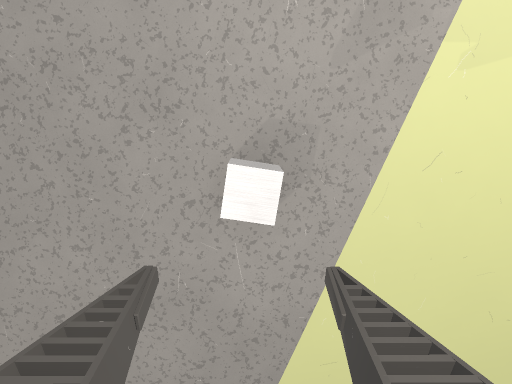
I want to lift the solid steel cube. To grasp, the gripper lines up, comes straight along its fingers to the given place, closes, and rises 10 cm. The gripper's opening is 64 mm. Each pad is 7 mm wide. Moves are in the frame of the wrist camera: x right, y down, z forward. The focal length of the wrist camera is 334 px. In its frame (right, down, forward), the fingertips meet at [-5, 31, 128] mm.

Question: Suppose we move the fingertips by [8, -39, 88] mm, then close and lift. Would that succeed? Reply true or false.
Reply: true
